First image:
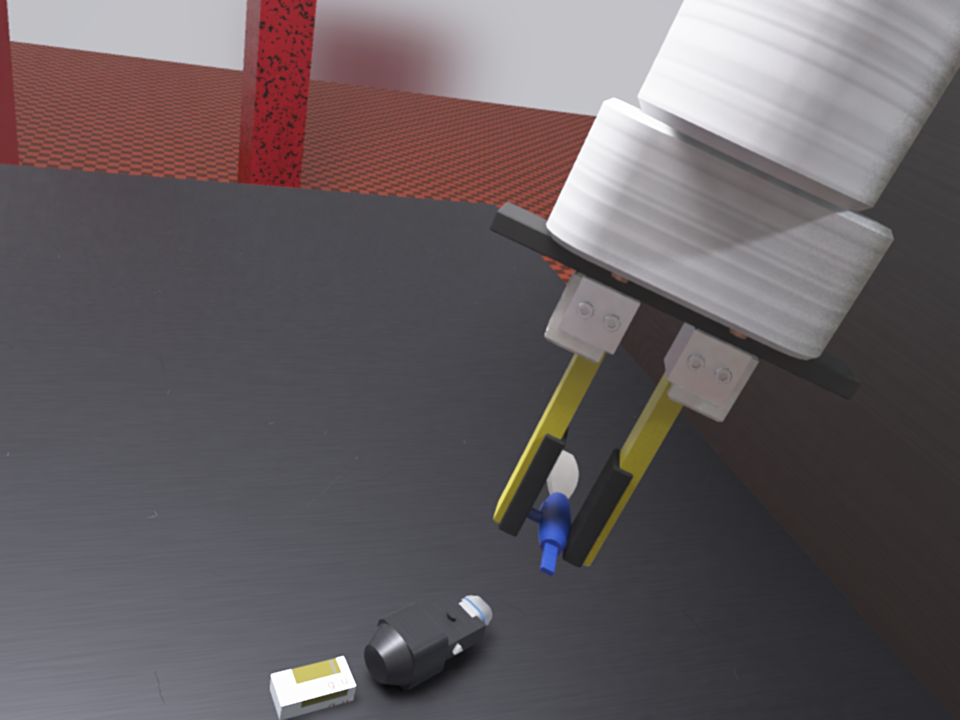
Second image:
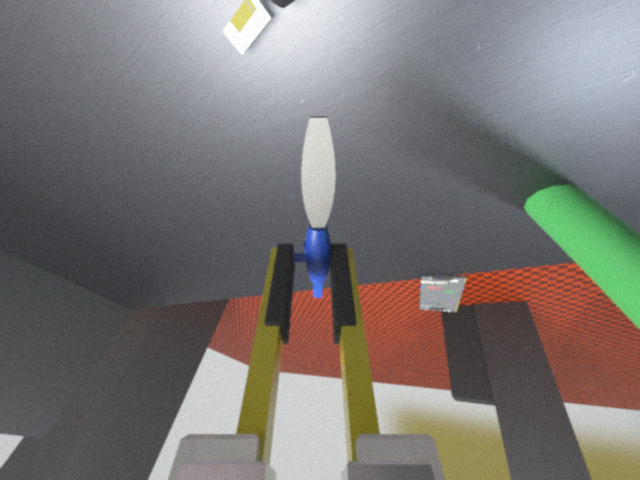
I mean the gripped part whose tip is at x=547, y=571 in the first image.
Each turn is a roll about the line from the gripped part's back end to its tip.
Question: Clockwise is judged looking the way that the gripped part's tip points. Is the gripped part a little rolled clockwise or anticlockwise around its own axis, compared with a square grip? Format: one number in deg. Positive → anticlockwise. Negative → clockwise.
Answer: 0.0
